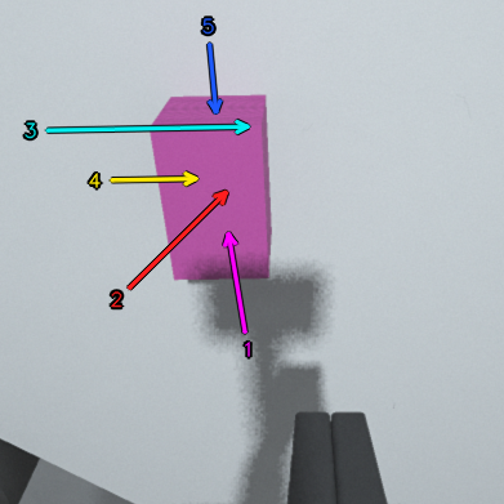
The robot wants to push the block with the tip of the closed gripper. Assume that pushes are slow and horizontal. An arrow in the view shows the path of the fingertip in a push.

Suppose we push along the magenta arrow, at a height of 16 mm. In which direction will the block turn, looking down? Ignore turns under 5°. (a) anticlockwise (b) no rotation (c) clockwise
b
